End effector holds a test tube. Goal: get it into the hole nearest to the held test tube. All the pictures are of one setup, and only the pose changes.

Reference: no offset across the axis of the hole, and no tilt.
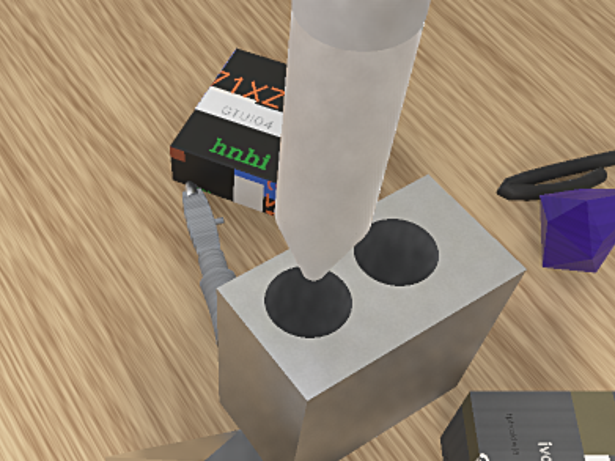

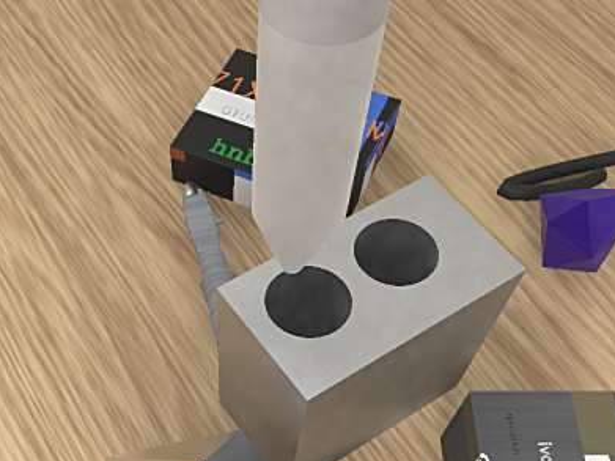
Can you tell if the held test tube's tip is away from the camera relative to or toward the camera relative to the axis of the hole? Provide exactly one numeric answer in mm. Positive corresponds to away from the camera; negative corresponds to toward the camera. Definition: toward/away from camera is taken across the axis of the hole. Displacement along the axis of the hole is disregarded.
3
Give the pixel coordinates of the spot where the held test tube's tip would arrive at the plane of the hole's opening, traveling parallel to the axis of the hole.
[288, 289]

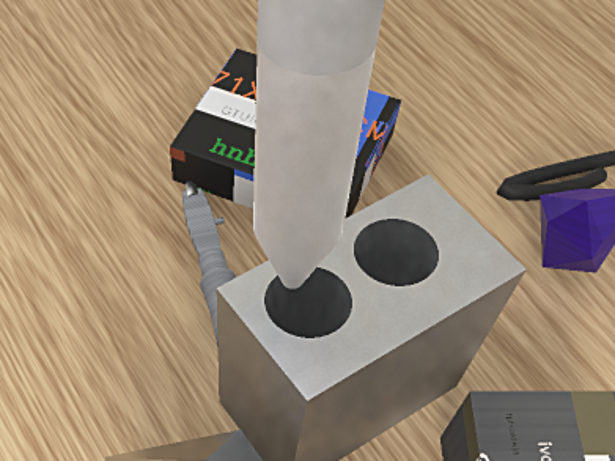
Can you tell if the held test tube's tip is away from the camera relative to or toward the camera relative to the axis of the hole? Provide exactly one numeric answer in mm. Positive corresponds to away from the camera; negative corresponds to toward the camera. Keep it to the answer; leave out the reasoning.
5
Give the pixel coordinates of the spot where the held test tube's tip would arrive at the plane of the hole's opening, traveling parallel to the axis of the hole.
[292, 282]

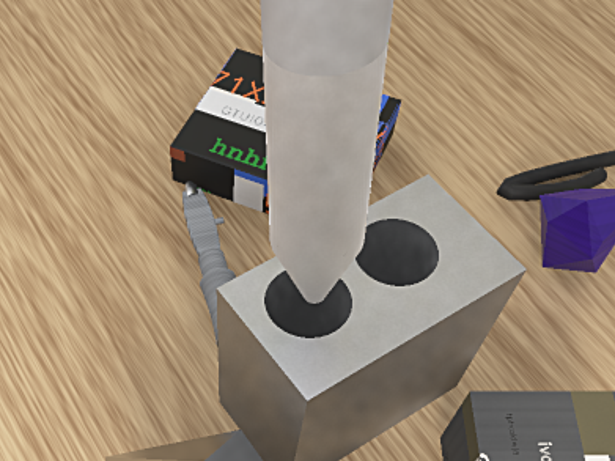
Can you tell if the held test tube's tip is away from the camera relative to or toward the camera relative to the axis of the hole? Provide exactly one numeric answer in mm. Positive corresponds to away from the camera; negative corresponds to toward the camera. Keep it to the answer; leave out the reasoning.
-2
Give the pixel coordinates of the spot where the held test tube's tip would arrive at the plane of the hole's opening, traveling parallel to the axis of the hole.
[312, 307]

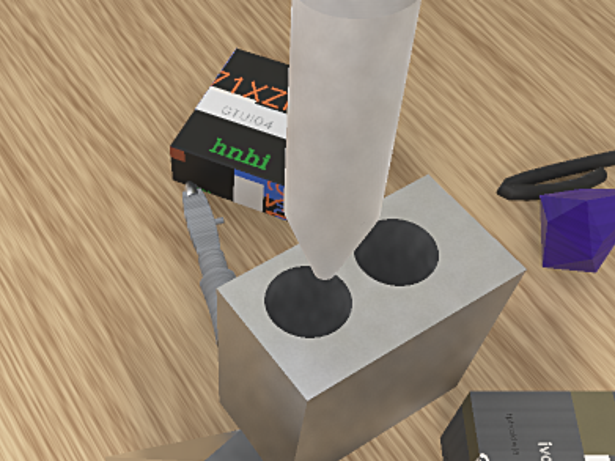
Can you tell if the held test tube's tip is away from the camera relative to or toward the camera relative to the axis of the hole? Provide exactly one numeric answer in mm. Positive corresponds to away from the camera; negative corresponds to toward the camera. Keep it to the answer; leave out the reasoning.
1
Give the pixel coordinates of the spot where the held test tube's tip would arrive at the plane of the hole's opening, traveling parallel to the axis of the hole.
[319, 300]

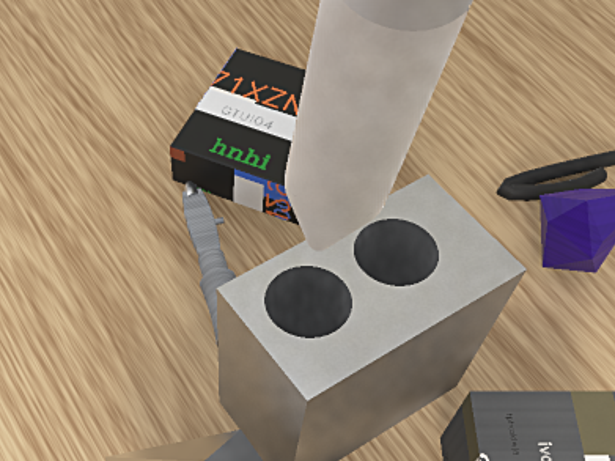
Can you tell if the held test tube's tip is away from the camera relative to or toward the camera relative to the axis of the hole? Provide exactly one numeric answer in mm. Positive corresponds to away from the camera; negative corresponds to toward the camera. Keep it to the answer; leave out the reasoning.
0
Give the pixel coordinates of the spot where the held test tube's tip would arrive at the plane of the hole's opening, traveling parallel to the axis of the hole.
[308, 301]

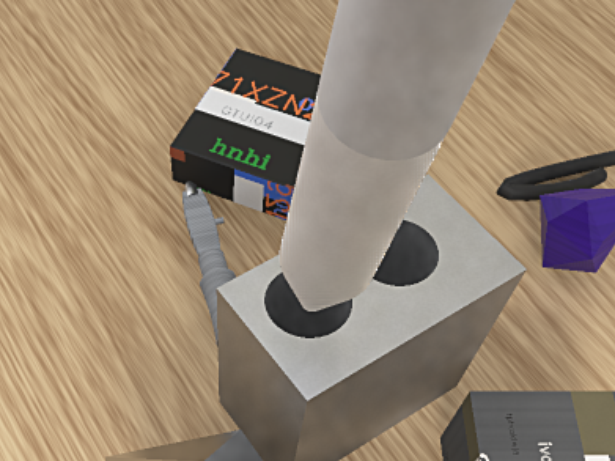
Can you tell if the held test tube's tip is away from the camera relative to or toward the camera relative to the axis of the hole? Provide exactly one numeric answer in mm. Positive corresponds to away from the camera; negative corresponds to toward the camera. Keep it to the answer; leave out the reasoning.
-7
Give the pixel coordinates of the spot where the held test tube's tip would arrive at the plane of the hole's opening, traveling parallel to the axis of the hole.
[308, 322]

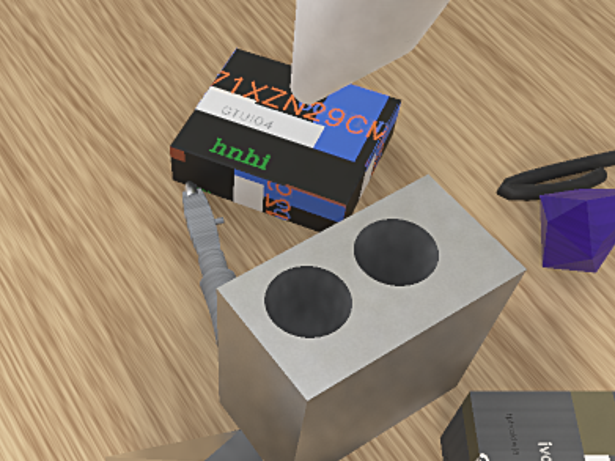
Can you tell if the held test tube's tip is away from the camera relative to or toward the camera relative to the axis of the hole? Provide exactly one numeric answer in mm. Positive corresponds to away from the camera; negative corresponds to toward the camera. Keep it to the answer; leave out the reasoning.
-4
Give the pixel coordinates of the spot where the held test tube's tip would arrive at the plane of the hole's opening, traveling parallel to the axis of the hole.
[279, 309]
